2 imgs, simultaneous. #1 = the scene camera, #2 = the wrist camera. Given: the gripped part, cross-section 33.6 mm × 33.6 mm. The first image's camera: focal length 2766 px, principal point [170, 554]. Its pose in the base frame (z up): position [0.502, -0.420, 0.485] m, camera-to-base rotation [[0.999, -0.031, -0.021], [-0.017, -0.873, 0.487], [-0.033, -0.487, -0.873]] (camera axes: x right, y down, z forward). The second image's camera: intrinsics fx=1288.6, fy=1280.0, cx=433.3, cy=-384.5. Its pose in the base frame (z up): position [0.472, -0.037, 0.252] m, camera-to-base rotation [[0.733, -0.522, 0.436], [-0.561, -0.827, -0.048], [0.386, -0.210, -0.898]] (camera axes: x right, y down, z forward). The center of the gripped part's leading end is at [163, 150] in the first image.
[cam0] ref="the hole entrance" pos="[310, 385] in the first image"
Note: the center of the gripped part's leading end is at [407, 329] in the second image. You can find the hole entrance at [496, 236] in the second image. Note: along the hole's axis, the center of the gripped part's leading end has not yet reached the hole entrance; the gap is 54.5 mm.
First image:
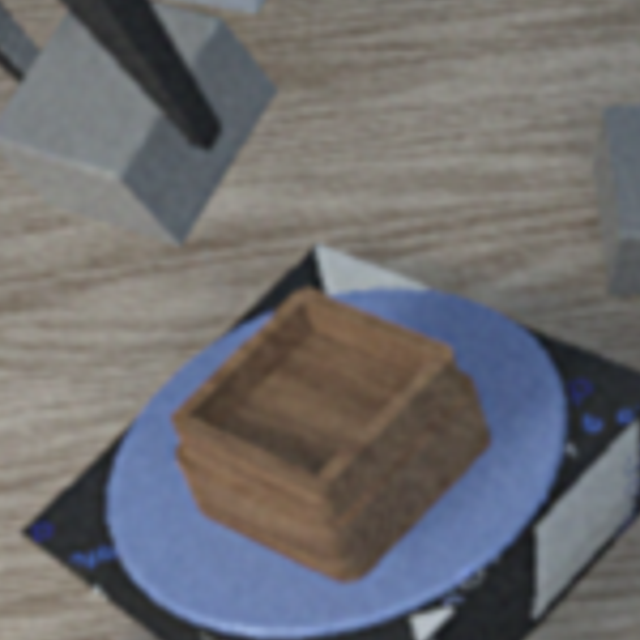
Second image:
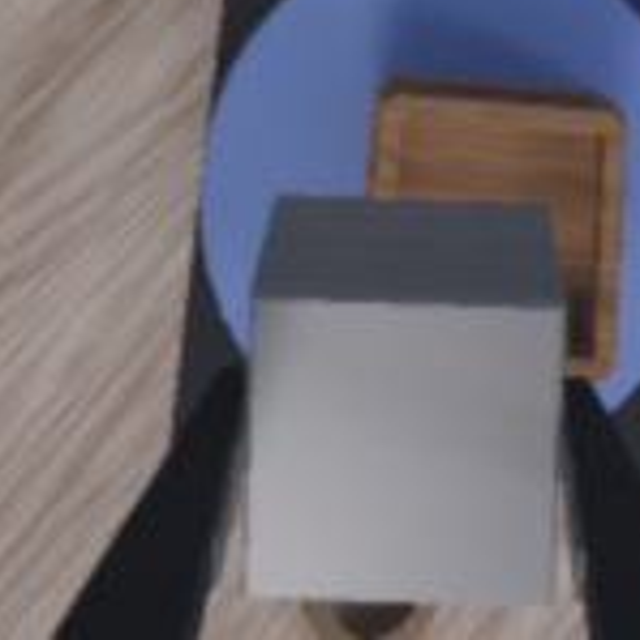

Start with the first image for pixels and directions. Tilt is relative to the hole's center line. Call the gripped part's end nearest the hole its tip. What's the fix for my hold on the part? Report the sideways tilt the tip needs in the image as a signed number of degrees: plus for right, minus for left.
-14°
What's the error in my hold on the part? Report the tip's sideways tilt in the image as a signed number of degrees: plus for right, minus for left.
14°
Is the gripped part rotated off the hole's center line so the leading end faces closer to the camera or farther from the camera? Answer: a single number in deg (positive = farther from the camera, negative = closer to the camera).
9
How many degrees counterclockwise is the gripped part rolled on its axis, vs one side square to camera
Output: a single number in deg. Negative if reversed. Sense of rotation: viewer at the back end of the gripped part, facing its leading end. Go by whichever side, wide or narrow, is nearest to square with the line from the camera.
23
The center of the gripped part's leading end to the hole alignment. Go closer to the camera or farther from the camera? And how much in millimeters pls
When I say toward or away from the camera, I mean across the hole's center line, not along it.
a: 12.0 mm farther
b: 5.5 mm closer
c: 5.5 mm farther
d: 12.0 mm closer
d
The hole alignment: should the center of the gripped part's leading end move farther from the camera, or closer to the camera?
closer
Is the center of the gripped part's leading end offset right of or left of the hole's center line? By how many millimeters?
left, 9.5 mm
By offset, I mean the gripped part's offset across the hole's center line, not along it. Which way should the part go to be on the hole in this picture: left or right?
right
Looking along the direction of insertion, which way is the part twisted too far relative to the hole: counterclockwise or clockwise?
counterclockwise
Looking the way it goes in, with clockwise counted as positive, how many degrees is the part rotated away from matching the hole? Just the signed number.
-3
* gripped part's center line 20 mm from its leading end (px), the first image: [107, 86]
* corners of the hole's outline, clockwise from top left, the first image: [186, 415], [303, 300], [436, 355], [317, 476]
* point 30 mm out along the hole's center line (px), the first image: [266, 269]
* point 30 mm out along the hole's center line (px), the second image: [513, 280]
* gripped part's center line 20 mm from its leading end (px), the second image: [403, 436]
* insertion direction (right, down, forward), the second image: [-0.03, 0.26, 0.97]
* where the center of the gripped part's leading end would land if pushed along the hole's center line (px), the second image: [403, 237]
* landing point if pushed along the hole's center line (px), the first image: [248, 364]
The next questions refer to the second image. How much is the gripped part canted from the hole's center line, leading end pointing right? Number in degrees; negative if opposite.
2
